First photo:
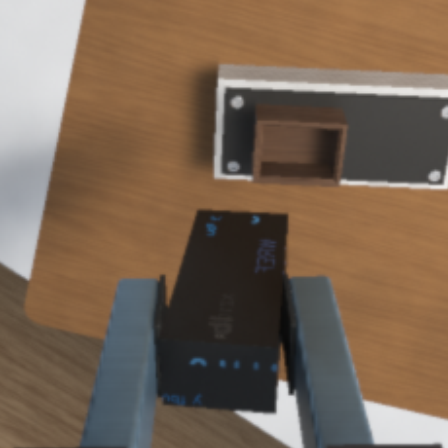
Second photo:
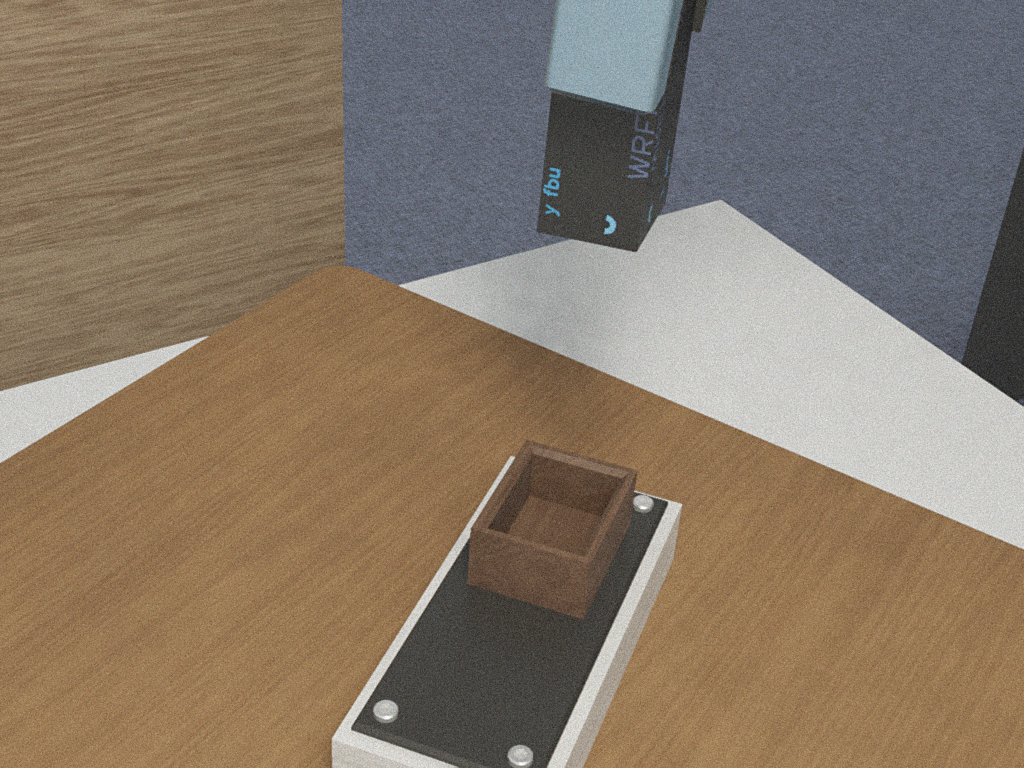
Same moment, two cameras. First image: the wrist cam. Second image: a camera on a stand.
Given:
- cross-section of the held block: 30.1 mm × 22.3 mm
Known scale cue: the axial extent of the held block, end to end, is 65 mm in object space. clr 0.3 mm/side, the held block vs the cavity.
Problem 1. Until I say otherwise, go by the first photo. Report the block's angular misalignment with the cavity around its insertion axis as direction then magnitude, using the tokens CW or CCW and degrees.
CCW 3.3

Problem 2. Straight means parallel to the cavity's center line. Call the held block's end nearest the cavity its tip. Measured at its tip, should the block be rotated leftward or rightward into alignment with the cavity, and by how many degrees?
Leftward, 5.8°

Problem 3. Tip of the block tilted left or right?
Right

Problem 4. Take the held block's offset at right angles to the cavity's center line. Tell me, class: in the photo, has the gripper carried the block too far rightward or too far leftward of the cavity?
It has carried it too far leftward.

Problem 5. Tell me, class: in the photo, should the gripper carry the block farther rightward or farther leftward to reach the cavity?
It should carry it farther rightward.

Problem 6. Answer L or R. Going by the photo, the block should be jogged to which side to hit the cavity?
R
